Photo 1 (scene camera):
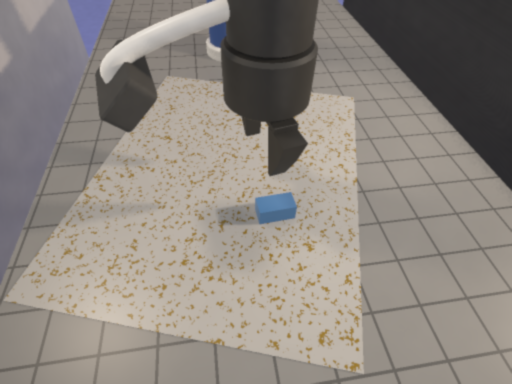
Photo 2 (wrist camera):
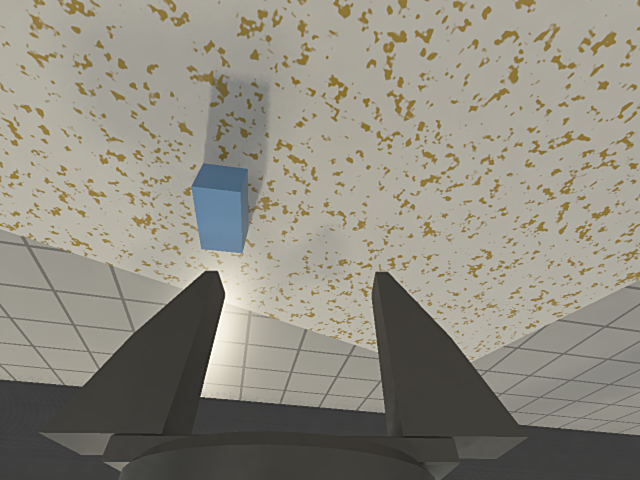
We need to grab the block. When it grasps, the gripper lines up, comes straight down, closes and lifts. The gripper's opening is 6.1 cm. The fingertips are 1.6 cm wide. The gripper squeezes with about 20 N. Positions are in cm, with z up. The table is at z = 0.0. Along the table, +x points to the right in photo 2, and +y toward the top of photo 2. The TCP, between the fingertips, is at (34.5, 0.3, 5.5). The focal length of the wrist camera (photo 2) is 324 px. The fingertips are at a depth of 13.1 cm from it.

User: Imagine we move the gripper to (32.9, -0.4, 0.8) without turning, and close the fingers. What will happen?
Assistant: A finger hits the block on the way in.
